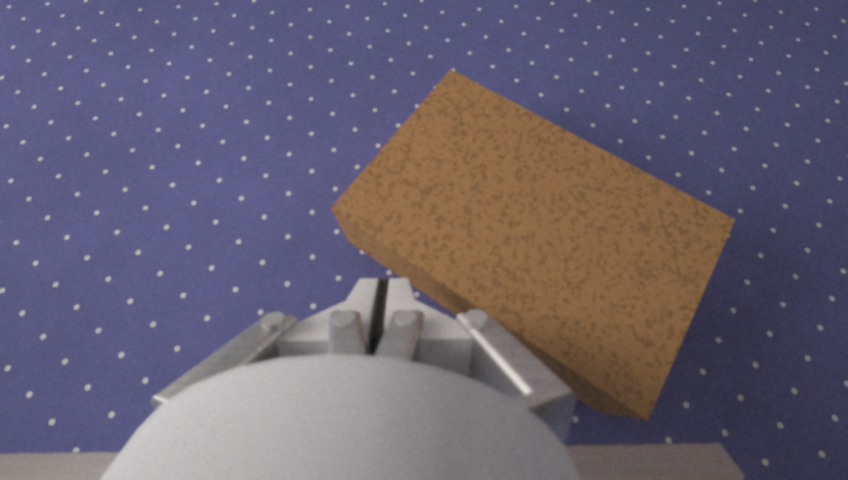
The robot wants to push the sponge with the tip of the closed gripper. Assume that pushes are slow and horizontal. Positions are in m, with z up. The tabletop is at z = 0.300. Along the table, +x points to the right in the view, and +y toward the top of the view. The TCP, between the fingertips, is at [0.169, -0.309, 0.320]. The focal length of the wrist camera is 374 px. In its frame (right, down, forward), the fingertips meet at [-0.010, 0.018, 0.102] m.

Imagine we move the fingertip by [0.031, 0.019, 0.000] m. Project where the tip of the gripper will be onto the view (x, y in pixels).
[494, 240]

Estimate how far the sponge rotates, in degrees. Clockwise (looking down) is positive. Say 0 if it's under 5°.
0

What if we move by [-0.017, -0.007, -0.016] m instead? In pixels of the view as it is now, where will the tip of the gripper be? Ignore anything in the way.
[334, 337]
